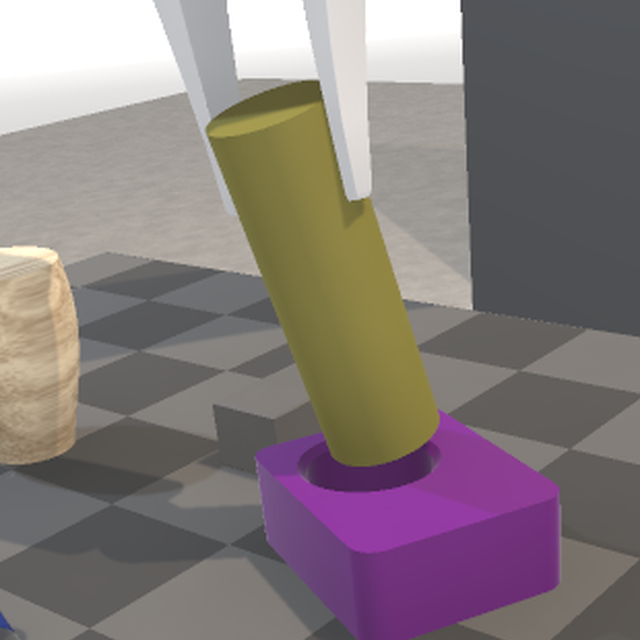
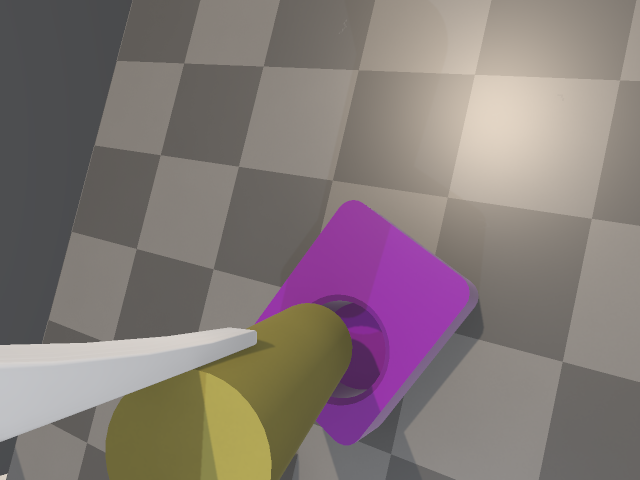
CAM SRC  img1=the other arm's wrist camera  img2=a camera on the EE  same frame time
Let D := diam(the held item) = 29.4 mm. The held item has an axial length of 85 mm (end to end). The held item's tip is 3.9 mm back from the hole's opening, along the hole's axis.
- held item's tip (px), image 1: (384, 432)
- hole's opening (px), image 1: (368, 460)
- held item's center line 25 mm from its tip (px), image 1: (354, 347)
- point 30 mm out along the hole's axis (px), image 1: (358, 346)
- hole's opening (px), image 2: (337, 348)
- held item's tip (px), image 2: (309, 346)
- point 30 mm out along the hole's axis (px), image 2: (296, 355)
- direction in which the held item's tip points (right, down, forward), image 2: [0.20, 0.00, 0.98]
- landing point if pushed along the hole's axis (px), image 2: (314, 346)
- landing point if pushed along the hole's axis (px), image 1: (385, 446)
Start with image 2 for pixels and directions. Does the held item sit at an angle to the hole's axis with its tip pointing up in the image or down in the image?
up
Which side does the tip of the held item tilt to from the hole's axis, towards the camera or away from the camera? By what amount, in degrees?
away, 10 degrees
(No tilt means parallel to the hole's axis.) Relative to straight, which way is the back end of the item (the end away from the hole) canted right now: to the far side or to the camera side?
Camera side
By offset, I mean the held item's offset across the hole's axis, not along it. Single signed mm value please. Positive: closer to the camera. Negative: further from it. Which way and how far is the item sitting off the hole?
-8.5
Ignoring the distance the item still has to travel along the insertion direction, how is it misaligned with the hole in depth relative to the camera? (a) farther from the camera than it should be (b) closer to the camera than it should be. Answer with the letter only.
a
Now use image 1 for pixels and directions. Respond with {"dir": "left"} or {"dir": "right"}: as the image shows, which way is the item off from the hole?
{"dir": "right"}
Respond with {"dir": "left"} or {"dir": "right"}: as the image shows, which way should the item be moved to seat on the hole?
{"dir": "left"}
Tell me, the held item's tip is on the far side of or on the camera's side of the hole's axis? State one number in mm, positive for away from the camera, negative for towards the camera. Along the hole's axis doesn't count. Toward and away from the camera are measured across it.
7.5
